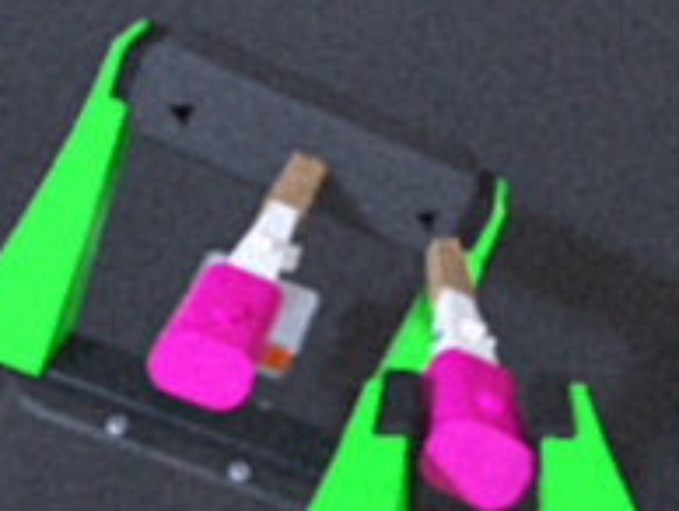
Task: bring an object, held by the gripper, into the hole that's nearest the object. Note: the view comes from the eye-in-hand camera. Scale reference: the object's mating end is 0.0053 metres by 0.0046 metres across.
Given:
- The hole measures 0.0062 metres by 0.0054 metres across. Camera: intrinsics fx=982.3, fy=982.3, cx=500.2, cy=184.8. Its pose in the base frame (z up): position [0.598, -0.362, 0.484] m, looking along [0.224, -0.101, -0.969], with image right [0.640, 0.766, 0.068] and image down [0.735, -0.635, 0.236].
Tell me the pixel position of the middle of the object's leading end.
[445, 245]

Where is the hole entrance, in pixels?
[428, 219]

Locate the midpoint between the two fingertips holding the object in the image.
[474, 421]

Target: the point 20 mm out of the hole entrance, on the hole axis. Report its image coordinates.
[422, 255]

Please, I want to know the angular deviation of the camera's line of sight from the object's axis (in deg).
17°

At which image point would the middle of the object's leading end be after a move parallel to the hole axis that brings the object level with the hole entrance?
[447, 227]

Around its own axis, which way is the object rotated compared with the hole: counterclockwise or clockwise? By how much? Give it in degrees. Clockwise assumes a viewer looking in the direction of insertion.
Unclear from this view: somewhere between 13° clockwise and 25° counterclockwise. I'd look again from closer, or from another side.

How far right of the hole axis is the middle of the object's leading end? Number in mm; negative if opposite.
4

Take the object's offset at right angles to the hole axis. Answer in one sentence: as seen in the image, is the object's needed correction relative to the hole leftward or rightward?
Its needed correction is leftward.

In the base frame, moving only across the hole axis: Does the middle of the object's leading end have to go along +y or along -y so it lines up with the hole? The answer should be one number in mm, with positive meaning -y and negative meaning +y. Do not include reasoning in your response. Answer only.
2

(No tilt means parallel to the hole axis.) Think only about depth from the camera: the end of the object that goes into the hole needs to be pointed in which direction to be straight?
Toward the camera

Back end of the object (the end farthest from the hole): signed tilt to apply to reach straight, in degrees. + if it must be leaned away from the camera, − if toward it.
7°

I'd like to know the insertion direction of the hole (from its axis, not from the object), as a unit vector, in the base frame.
[-0.05, 0.11, -0.99]

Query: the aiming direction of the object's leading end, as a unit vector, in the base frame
[-0.02, -0.02, -1.00]

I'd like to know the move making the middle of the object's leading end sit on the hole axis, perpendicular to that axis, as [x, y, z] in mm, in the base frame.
[-4.2, -2.0, 0.0]

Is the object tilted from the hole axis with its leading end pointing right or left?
Left

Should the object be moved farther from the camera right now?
No

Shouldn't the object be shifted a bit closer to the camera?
Yes
